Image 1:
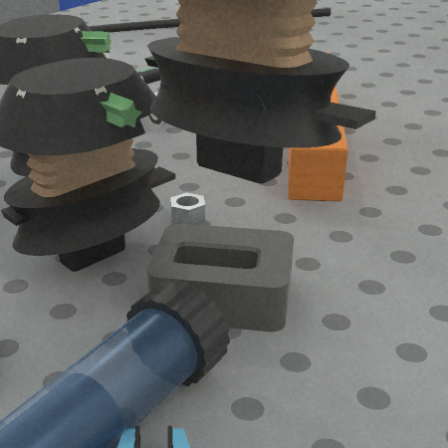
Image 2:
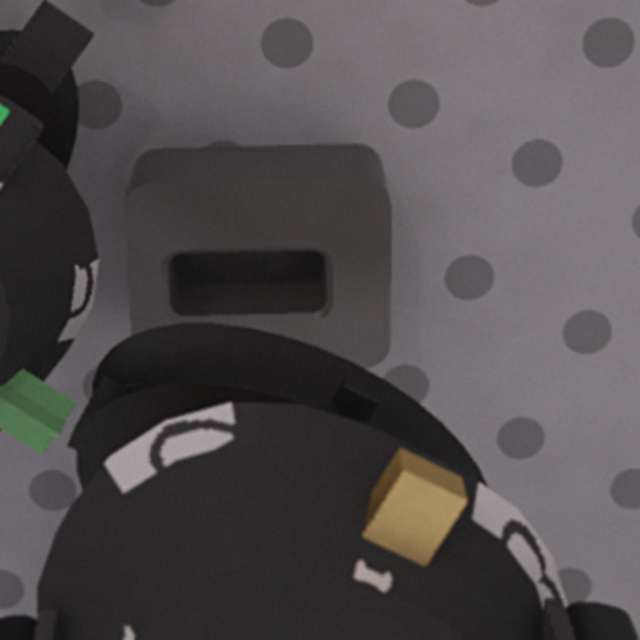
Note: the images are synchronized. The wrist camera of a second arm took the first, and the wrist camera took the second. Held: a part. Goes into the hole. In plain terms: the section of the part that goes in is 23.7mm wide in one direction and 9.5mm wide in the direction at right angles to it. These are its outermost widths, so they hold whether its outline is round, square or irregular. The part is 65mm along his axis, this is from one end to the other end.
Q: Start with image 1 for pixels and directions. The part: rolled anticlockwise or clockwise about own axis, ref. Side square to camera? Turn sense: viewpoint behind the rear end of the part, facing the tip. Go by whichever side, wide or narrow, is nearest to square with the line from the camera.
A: clockwise

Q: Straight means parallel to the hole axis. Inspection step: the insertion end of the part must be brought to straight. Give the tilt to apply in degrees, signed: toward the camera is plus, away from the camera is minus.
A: -2.5°

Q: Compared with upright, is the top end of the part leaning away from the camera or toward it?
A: away

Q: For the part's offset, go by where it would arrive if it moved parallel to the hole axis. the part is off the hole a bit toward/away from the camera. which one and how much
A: toward, 5.1 mm

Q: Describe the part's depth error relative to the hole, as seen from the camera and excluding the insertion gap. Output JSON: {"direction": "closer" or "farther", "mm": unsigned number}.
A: {"direction": "closer", "mm": 5.1}

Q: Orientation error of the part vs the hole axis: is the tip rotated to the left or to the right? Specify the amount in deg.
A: left, 0.4°

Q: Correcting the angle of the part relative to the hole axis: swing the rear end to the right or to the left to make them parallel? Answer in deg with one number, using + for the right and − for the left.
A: -0.4

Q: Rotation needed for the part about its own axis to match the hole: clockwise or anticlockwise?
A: anticlockwise

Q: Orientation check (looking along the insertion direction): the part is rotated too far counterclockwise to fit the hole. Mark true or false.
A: False

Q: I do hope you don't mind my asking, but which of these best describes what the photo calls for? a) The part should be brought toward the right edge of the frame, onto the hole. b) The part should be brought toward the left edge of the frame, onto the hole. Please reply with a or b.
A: b
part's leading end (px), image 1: [237, 169]
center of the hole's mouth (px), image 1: [215, 254]
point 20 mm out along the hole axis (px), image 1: [216, 196]
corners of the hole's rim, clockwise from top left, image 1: [178, 242], [258, 248], [255, 267], [171, 260]
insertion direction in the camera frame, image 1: [0.04, 0.84, 0.55]
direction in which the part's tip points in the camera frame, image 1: [0.03, 0.86, 0.51]
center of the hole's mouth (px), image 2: [247, 286]
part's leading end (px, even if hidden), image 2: [293, 407]
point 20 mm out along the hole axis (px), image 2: [246, 345]
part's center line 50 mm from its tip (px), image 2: [302, 626]
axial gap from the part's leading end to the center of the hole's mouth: 30.7 mm
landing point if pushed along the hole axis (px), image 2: [289, 309]
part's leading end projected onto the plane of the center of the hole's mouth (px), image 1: [235, 263]

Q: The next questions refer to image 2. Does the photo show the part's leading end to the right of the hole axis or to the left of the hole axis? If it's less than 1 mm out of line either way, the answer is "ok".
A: right

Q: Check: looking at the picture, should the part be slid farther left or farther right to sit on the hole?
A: Farther left
